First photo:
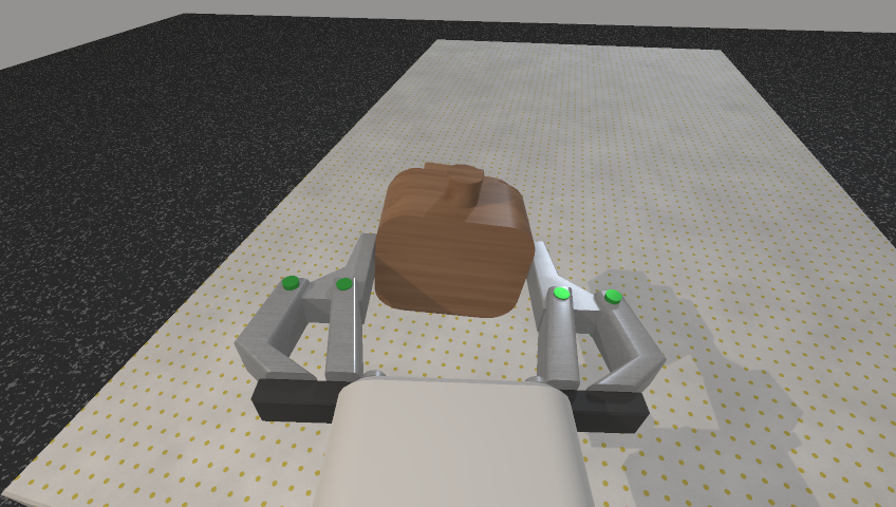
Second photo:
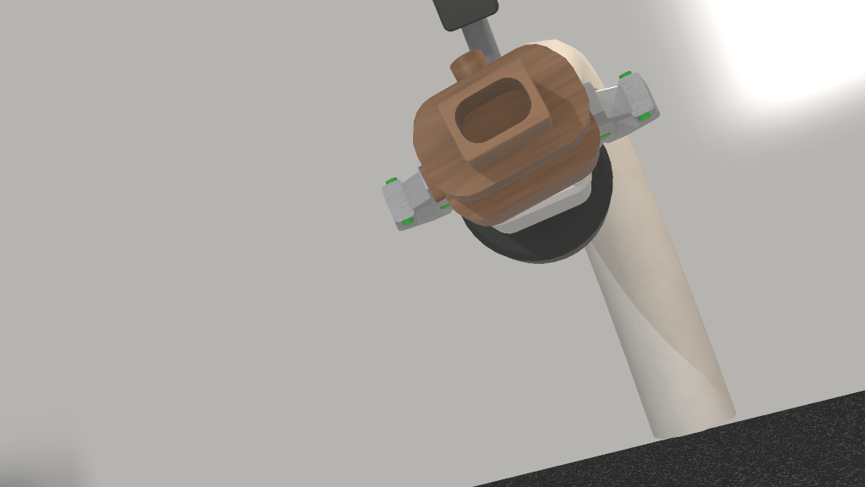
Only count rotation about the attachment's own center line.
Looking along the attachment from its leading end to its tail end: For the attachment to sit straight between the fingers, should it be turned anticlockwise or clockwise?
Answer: Clockwise
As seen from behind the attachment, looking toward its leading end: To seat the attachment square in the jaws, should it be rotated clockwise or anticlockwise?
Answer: Anticlockwise
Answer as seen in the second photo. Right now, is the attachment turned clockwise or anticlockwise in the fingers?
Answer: Anticlockwise
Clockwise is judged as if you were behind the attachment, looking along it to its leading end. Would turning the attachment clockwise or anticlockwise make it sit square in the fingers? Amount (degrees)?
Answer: 4.9° anticlockwise
